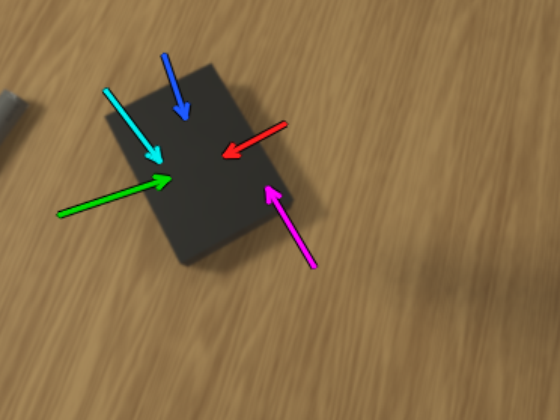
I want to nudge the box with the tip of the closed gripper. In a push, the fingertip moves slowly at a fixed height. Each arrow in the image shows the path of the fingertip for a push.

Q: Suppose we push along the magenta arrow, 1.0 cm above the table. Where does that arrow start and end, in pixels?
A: From (314, 266) to (267, 188)

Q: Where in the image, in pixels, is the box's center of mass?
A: (199, 163)

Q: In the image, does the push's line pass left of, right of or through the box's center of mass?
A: Right of it

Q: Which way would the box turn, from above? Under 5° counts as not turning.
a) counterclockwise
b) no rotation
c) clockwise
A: a
